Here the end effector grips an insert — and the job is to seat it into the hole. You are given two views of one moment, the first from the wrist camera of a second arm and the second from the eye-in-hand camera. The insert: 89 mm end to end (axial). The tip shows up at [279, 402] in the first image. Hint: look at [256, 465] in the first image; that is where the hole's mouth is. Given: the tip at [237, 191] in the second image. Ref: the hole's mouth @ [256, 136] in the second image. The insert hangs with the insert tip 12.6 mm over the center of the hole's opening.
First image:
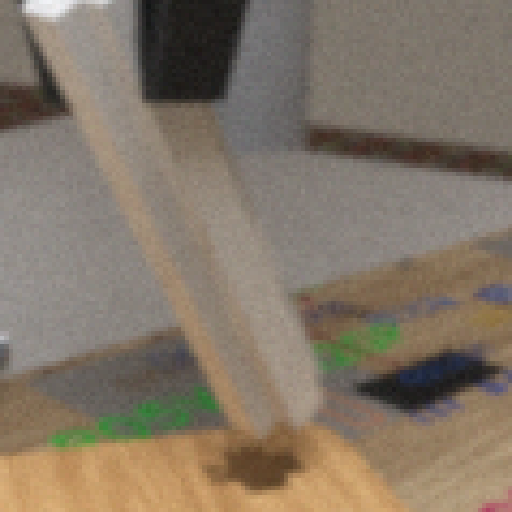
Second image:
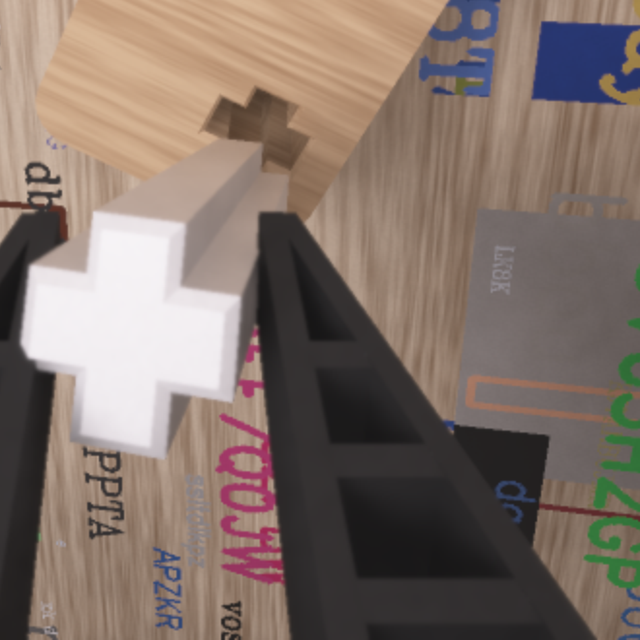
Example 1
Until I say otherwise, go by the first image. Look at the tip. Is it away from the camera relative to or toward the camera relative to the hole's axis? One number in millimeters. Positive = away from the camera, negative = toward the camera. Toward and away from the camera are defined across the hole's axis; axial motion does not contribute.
0.1
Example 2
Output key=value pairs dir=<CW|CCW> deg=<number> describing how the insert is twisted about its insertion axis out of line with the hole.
dir=CCW deg=23
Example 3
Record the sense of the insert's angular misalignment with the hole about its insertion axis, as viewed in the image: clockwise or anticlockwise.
anticlockwise
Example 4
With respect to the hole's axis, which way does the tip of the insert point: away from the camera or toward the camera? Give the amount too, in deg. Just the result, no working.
24 degrees away
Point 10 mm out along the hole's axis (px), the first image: [258, 414]
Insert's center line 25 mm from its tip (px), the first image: [234, 304]
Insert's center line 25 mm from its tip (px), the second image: [220, 212]
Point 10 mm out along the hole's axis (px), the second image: [253, 170]
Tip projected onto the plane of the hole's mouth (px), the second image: [242, 148]
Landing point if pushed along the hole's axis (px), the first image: [276, 465]
